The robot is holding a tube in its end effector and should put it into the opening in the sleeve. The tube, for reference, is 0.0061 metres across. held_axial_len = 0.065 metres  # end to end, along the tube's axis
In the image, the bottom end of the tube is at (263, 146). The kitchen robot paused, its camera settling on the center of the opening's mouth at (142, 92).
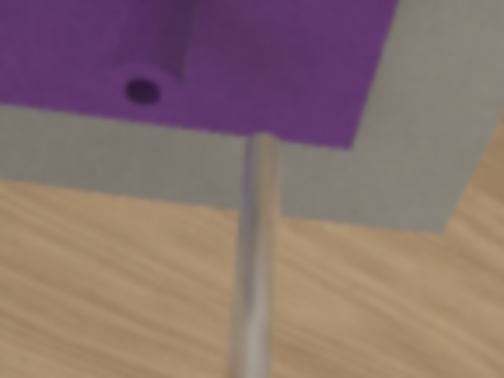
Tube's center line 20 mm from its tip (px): (256, 249)
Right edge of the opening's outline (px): (161, 95)
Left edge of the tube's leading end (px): (245, 143)
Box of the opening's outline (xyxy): [124, 78, 161, 105]
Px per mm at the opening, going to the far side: 4.2
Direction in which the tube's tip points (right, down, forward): [0.01, -0.73, 0.69]
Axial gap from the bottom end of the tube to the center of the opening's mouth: 7.5 mm
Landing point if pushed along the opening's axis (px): (266, 112)
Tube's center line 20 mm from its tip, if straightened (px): (256, 249)

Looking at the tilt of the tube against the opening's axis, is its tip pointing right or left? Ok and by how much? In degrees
0°

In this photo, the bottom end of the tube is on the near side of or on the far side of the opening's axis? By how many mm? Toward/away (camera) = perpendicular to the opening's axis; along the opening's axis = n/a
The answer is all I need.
Far side, 0.5 mm
